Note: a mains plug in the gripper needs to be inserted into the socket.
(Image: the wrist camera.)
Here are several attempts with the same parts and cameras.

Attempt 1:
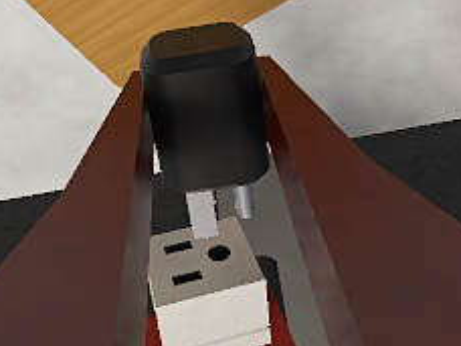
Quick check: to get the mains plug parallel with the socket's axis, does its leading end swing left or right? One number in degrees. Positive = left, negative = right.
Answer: 2

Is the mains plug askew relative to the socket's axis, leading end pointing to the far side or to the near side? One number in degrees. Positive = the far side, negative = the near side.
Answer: 0

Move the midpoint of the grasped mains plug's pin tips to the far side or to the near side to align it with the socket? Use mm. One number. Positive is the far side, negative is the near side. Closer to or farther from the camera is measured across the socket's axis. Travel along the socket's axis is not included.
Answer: 8.3
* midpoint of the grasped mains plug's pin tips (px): (224, 217)
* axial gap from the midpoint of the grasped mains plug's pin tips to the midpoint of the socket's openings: 19.5 mm

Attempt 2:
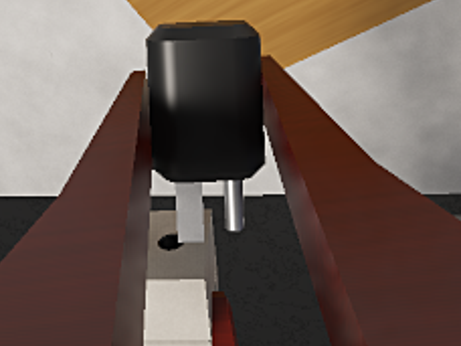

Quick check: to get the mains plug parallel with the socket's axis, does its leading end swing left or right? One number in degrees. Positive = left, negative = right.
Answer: -4

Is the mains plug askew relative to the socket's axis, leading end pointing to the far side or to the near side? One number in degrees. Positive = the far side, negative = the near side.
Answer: -10

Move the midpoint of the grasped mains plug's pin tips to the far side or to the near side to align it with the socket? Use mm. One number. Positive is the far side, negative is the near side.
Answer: 1.2
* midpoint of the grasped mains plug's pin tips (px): (211, 229)
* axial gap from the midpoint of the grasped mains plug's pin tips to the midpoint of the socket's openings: 2.0 mm

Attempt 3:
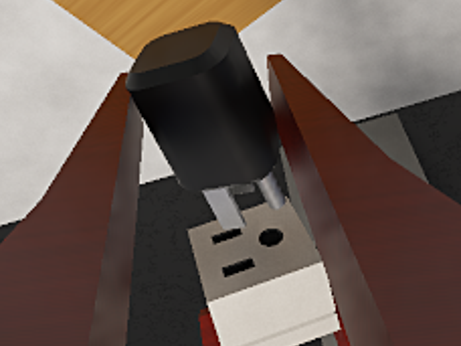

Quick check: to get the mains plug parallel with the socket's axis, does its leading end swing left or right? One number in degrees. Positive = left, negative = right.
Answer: 10

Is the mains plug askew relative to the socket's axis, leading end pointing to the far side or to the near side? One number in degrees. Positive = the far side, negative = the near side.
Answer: 1

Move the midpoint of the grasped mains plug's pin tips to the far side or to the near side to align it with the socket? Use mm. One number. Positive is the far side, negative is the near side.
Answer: -2.7
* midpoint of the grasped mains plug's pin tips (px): (257, 206)
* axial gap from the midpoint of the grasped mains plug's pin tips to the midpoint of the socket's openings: 8.8 mm

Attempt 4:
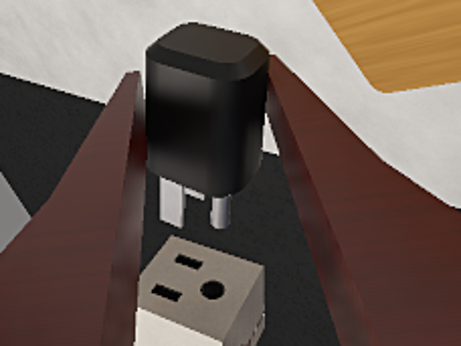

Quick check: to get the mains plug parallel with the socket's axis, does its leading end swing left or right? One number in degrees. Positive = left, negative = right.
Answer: -5

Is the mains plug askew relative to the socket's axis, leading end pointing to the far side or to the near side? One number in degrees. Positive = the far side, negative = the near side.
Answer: 2

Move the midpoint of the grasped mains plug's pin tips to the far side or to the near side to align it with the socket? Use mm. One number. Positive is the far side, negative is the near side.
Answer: -1.7
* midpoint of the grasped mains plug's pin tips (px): (200, 215)
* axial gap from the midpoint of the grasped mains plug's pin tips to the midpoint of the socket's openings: 20.8 mm

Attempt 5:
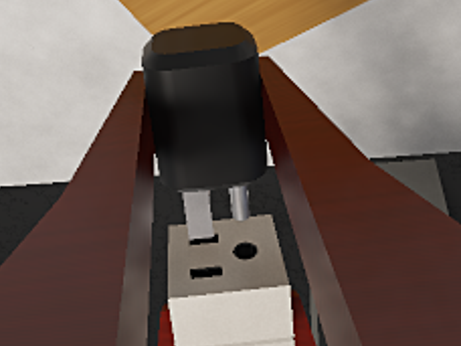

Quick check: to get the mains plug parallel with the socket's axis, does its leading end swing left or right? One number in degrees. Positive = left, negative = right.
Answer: 0

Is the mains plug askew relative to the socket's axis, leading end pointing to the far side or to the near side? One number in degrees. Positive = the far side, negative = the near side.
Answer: 0

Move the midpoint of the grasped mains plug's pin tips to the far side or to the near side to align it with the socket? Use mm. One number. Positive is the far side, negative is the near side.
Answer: 0.0
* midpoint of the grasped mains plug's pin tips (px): (219, 219)
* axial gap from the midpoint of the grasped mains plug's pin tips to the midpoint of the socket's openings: 10.9 mm

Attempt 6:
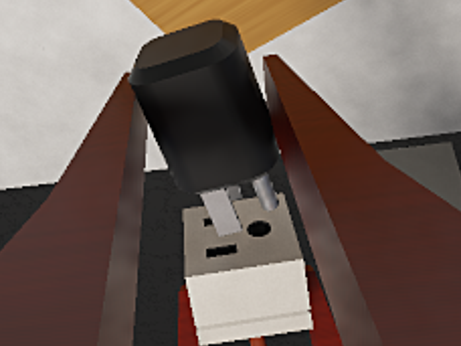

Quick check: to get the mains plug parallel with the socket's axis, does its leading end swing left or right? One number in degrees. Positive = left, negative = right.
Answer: 11

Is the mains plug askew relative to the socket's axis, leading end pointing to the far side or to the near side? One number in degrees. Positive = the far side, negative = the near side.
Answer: 1

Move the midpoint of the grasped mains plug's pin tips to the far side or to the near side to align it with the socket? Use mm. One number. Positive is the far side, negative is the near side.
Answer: 3.8
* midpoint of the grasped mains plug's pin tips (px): (249, 211)
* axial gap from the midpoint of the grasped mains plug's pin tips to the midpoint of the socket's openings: 9.0 mm

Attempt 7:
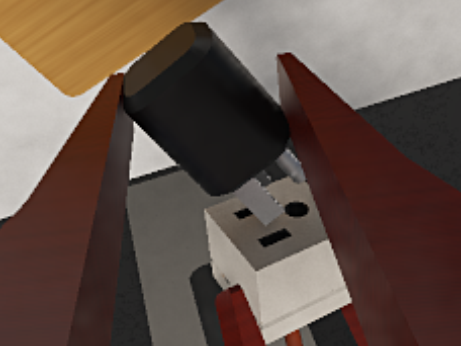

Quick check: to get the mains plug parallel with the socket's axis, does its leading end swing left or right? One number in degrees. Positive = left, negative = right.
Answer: 32

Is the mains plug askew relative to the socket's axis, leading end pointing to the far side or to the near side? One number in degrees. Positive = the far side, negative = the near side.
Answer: 9

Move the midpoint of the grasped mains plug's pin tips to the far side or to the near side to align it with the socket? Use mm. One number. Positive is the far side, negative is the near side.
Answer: -2.1
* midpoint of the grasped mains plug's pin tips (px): (284, 190)
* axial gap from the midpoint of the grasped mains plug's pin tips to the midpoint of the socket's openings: 6.7 mm

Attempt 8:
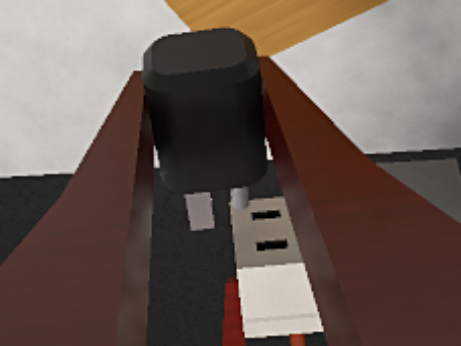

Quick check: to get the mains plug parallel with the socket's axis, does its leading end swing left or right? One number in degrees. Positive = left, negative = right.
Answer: 0

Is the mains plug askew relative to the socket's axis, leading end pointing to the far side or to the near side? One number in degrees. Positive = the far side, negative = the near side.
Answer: 11

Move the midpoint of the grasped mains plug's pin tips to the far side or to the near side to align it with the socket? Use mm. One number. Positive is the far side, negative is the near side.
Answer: -0.2
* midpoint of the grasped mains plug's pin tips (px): (219, 207)
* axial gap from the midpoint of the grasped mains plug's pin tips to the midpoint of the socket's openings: 8.0 mm
